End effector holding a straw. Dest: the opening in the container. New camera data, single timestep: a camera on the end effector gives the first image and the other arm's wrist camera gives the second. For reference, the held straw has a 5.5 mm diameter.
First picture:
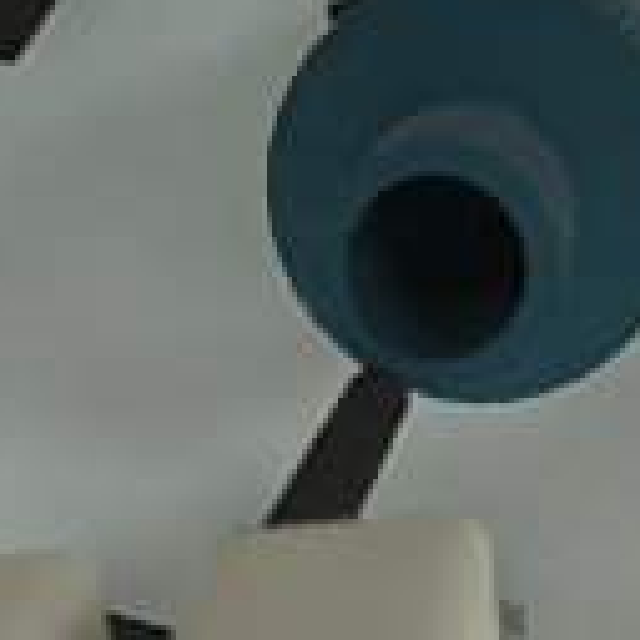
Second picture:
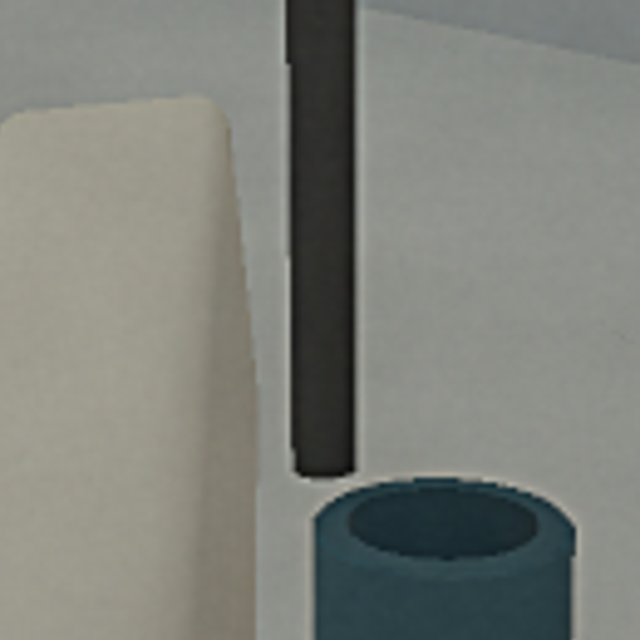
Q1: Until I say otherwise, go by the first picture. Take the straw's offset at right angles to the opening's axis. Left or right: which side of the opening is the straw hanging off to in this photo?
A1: left

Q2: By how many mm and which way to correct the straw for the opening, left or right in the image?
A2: 4.9 mm right

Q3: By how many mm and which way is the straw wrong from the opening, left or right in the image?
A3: 4.9 mm left

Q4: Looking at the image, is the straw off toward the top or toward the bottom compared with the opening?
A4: It's off toward the bottom of the image.
